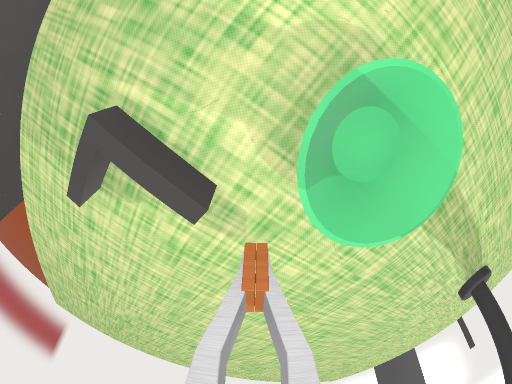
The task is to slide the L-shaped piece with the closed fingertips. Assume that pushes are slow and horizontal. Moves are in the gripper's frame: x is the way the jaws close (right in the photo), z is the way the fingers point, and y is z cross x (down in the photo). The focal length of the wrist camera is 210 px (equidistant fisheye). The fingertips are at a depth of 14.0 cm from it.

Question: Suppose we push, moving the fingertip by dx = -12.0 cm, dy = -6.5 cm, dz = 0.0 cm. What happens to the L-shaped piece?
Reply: It slides, and turns clockwise by about 15° (seen from above).
